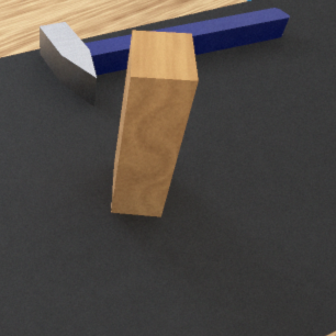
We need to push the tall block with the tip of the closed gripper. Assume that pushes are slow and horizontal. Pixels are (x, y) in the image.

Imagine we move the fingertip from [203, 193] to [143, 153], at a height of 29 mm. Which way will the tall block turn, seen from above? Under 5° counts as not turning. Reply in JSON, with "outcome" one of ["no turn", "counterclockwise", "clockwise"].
{"outcome": "clockwise"}
